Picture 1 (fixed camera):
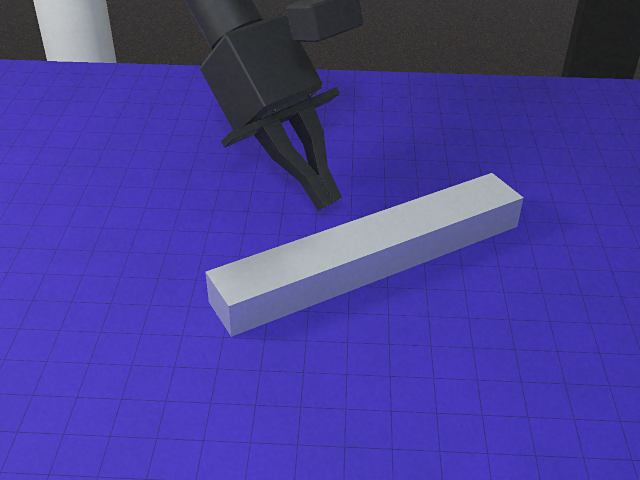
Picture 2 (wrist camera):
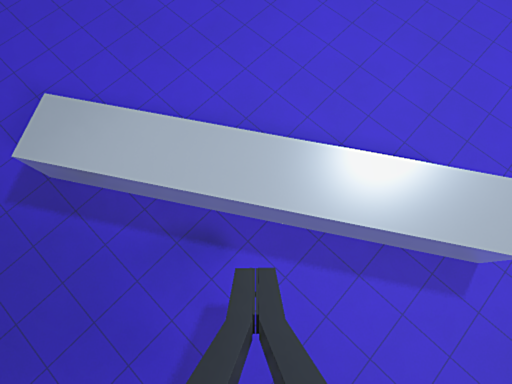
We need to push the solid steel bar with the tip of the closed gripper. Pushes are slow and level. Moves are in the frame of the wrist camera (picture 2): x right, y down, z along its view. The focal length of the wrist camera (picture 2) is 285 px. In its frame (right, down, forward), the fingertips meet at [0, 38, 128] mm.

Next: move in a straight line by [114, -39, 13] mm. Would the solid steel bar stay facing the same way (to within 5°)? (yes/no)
no
